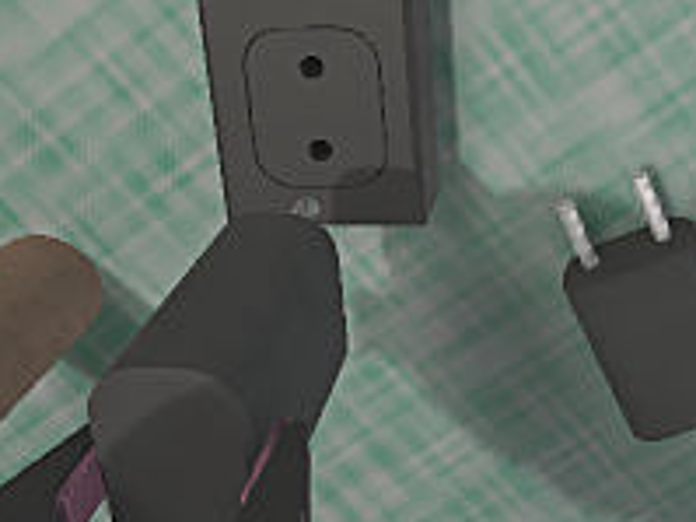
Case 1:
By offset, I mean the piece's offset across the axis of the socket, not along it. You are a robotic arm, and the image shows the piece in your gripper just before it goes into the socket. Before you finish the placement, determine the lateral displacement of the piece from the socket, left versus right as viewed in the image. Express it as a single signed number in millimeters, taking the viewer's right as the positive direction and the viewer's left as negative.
+3.4 mm

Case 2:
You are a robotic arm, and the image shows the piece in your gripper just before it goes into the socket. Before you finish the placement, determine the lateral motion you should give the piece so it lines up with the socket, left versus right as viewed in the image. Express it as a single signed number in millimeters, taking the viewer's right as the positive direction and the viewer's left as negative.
-3.4 mm

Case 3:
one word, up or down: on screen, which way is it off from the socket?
down

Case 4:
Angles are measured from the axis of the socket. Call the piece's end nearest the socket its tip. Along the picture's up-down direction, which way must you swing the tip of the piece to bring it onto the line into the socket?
Downward

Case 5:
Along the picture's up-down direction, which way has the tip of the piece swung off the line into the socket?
Upward

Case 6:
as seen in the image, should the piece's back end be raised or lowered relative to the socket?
it should be raised.

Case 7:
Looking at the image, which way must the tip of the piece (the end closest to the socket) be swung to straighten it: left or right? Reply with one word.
left

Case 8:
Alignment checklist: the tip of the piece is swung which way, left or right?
right
